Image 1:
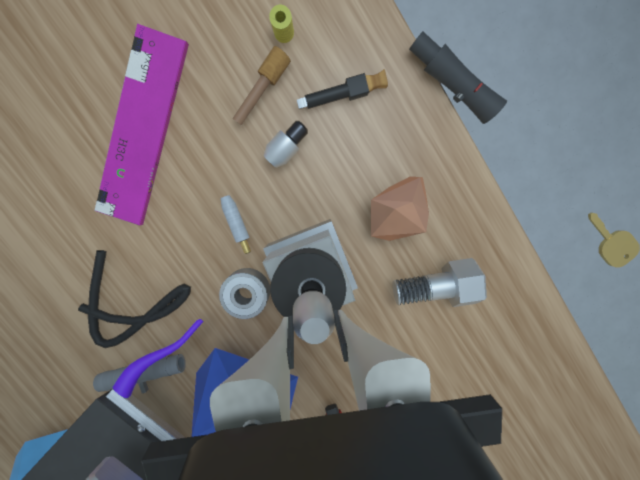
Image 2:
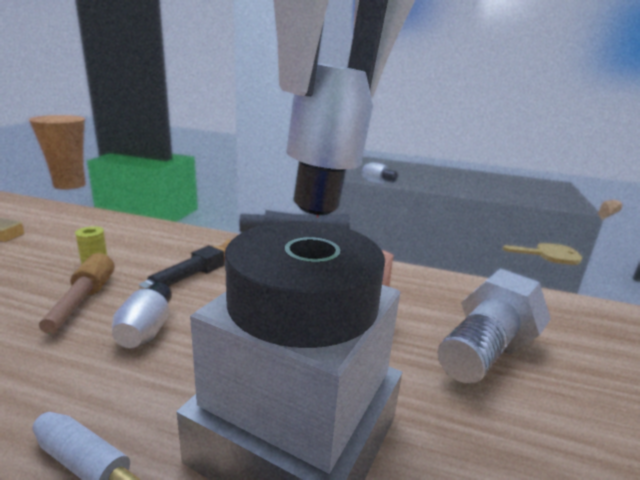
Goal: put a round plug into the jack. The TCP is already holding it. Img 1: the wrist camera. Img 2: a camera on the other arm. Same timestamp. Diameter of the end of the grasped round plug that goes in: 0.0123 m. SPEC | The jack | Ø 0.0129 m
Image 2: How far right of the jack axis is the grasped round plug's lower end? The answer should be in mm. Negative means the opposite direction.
0.0
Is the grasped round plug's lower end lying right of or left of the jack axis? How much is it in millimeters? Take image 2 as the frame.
0.0 mm
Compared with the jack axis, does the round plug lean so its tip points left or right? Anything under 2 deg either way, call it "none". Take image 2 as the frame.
Left
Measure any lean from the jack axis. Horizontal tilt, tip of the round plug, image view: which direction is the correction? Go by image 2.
Right
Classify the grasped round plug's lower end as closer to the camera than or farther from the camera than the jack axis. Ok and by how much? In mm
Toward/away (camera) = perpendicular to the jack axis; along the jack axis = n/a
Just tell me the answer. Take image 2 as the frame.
0.1 mm closer
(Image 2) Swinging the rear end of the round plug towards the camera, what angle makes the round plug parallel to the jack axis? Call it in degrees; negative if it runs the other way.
0
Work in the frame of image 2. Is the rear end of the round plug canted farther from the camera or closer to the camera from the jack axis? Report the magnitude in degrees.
0 deg
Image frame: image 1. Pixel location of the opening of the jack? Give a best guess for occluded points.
(311, 291)
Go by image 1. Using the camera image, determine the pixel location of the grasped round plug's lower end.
(311, 298)
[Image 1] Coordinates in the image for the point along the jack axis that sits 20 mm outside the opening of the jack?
(310, 303)
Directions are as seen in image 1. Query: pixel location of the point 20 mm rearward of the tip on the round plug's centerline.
(313, 314)
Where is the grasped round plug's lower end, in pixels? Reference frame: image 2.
(315, 209)
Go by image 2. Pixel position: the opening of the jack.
(312, 248)
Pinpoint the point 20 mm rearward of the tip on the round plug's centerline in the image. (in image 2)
(327, 133)
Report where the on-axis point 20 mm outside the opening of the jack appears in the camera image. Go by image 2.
(316, 178)
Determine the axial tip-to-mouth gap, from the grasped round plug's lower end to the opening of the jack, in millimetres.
11.7
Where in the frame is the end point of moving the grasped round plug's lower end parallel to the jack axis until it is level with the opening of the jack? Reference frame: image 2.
(312, 249)
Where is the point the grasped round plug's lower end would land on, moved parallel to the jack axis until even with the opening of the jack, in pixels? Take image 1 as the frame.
(311, 291)
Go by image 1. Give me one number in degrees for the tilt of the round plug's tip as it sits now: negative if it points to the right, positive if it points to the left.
+5°
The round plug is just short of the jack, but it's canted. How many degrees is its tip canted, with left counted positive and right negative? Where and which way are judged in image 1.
+5°
